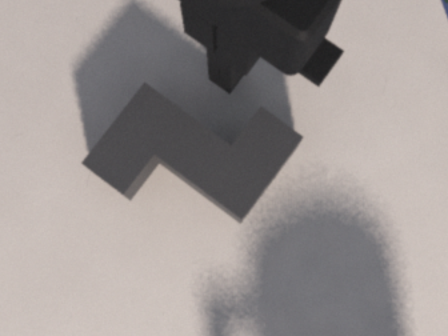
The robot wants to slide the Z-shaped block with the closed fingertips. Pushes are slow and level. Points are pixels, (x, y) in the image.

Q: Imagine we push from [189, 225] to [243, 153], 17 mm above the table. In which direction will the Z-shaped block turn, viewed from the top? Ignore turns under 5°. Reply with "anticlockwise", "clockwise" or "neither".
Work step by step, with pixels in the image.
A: In the image, it goes mostly up.
The center of mass is at [193, 154].
The push's line passes right of the center of mass.
Pushing up, right of the center of mass, turns it counterclockwise.
Answer: anticlockwise
